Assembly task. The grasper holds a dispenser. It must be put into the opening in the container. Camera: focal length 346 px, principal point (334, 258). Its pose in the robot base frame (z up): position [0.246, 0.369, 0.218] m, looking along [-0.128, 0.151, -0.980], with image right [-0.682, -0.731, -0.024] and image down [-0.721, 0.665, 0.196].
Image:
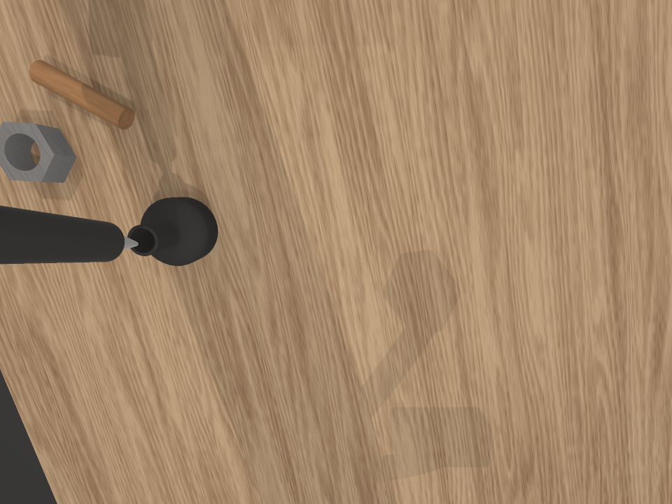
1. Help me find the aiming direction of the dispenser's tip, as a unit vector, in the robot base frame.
[-0.13, 0.14, -0.98]
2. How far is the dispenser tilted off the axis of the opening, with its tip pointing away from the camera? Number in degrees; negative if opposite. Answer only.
4
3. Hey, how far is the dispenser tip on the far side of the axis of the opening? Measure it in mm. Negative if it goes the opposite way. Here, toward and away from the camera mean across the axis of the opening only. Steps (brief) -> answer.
Tip at (136, 243), opening at (142, 240)
Gap along the axis ≈ 5.4 mm
Pushed straight in, it lands at (142, 242)
Its miss has a component of 0.5 px farther from the camera
Scale that way ≈ 1.93 px/mm
Offset = 0.5 / 1.93 = 0.3 mm
Answer: 0.3
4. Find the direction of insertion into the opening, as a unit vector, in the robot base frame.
[0.00, 0.00, -1.00]
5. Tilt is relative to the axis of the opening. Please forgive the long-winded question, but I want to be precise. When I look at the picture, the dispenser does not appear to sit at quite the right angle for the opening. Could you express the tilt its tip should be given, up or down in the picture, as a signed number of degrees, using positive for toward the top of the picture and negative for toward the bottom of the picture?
+11°
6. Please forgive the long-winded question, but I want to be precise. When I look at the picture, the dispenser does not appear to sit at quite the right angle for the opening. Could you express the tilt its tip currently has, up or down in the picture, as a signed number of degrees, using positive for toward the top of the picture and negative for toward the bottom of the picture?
-11°
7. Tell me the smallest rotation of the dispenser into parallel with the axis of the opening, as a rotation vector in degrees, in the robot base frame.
[-8, -7, 0]
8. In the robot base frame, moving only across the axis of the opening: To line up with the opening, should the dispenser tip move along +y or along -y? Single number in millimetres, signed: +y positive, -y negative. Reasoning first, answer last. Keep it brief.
Move down in the image ≈ -0.7 mm, along [-0.88, 0.48, 0.00]
Move farther from the camera ≈ -0.3 mm, along [0.48, 0.88, 0.00]
y: -0.7 × 0.48 + -0.3 × 0.88 = -0.6 mm
Answer: -0.6
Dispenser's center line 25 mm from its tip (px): (100, 241)
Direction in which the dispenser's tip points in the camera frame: [0.01, 0.00, 1.00]
